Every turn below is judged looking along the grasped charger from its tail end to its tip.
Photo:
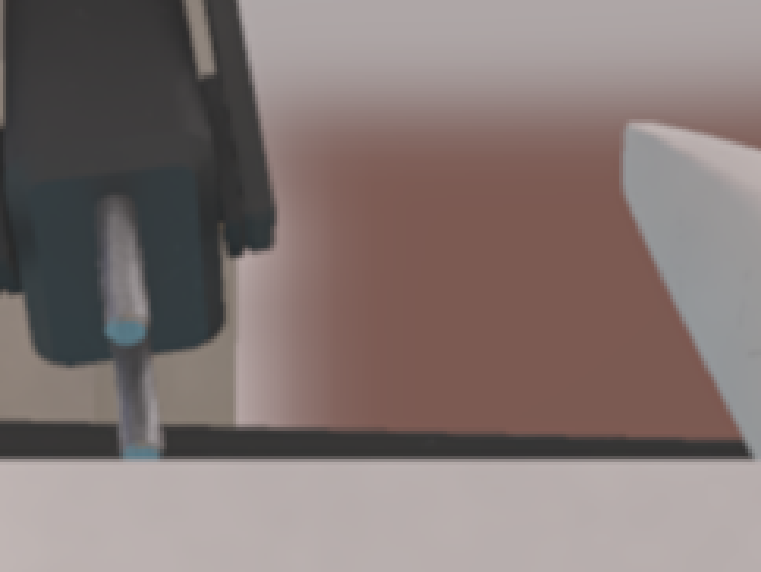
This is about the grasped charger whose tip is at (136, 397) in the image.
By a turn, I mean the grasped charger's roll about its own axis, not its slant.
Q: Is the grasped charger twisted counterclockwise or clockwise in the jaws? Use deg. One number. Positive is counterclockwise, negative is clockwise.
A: 2.6
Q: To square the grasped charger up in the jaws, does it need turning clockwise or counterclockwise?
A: Clockwise
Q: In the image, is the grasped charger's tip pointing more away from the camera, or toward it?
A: Toward
